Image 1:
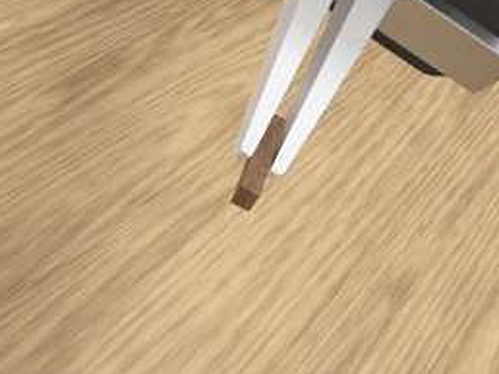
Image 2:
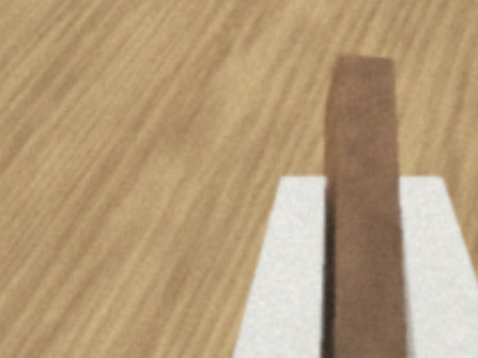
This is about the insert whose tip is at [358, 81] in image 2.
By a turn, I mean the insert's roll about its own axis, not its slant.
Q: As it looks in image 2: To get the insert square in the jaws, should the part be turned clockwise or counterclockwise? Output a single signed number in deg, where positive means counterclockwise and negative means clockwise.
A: 9
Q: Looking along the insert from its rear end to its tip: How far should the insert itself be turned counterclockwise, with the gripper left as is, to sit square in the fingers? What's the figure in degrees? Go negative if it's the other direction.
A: 9
